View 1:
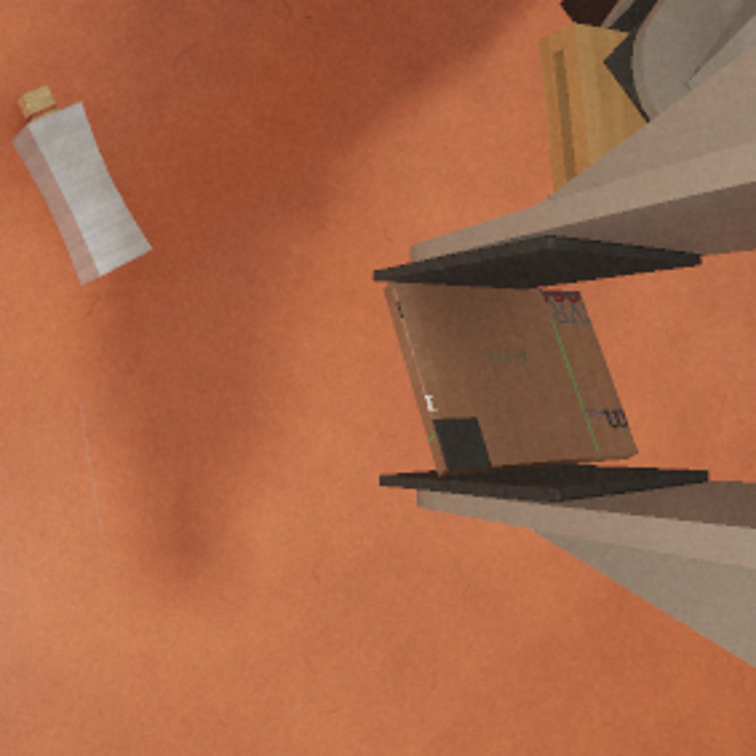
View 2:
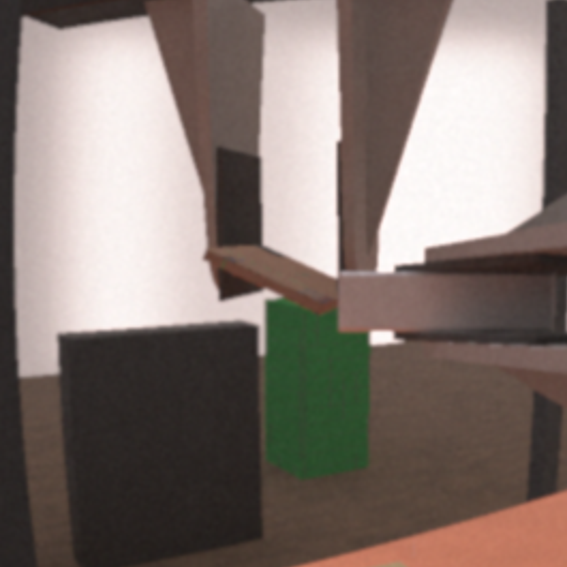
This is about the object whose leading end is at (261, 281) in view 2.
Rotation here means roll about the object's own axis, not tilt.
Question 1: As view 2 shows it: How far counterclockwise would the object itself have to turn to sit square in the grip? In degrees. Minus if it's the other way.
+24
